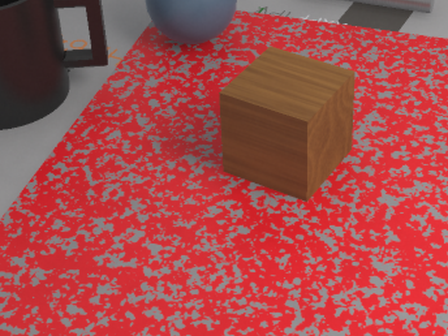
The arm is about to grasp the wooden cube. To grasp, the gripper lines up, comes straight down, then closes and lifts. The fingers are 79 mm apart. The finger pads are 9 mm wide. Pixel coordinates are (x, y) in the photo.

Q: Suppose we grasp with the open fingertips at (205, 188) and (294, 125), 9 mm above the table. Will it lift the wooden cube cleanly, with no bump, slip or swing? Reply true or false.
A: false
